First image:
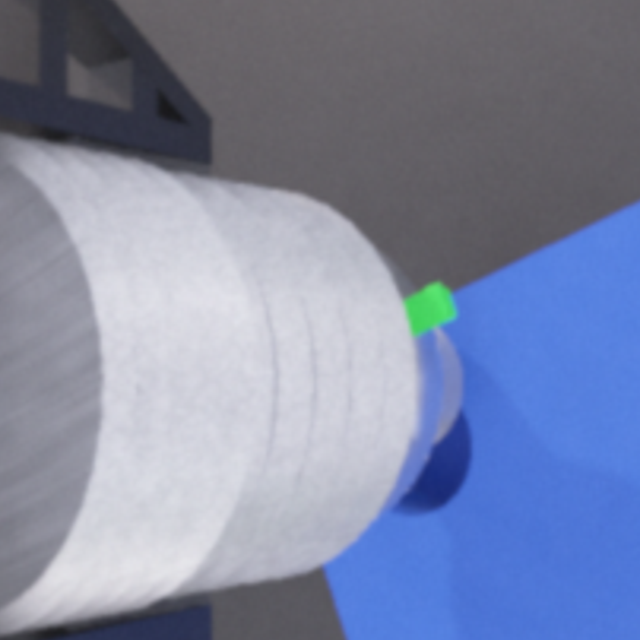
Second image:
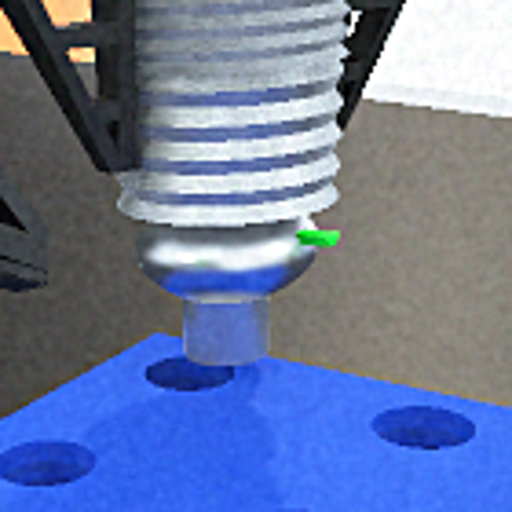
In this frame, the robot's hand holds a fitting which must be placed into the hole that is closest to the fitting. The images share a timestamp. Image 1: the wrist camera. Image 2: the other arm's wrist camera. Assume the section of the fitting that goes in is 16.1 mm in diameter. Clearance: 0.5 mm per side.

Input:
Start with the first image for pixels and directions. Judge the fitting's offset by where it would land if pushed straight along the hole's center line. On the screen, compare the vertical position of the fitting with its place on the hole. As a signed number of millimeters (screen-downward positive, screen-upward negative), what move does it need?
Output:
+7.3 mm
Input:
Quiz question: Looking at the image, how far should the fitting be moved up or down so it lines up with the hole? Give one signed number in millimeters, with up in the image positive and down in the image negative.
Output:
-7.3 mm
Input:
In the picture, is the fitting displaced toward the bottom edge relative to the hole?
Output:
No
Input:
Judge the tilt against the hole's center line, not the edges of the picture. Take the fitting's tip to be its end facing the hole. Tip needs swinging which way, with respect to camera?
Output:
Away from the camera.
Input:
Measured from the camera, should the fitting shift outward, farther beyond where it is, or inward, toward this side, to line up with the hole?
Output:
Outward
